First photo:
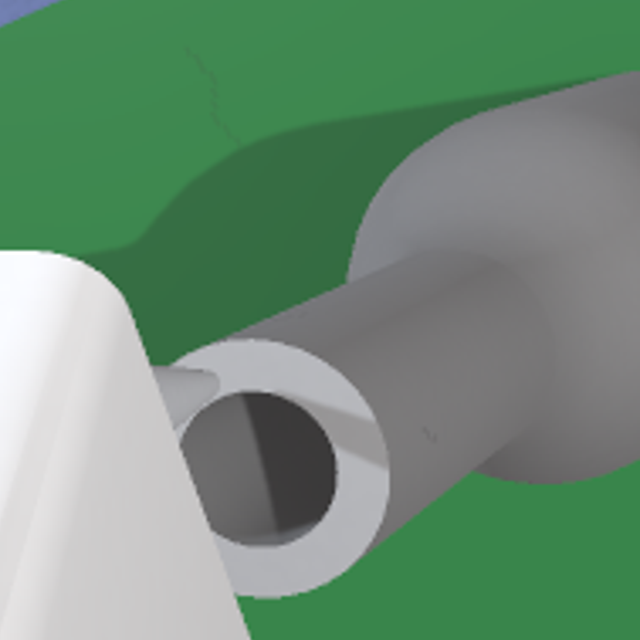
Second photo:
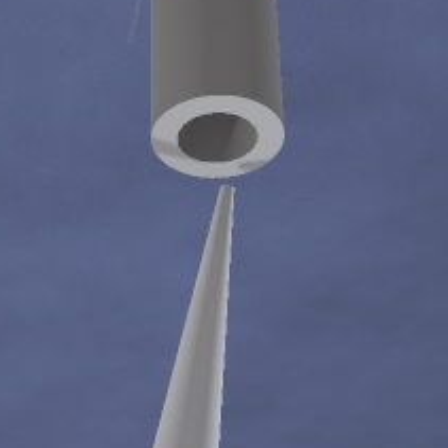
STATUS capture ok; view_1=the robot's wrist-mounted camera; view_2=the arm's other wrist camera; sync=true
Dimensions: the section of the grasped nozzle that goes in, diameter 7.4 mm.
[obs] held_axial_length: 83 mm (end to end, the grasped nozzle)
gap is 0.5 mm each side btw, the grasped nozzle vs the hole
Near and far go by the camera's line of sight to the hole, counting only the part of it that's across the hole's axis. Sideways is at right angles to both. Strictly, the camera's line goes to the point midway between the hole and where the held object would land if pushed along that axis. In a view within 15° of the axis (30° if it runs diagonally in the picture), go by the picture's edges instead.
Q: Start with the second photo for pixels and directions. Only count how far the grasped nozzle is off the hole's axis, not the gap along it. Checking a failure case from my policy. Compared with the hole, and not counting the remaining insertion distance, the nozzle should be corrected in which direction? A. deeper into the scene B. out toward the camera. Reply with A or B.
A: B

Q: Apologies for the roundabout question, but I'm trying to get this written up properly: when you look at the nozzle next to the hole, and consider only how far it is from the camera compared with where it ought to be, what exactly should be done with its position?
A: Move it closer to the camera

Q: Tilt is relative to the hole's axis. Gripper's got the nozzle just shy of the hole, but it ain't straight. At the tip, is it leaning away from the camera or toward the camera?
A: Toward

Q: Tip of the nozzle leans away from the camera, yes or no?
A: No

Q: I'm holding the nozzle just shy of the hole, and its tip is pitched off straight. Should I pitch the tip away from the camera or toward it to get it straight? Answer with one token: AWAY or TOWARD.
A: AWAY

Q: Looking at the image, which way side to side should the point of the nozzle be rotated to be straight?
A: Left

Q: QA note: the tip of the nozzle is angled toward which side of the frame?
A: Right

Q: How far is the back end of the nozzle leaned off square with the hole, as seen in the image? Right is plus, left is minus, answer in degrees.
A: -10°

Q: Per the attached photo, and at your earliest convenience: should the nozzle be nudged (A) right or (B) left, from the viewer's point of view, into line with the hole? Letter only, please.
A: B
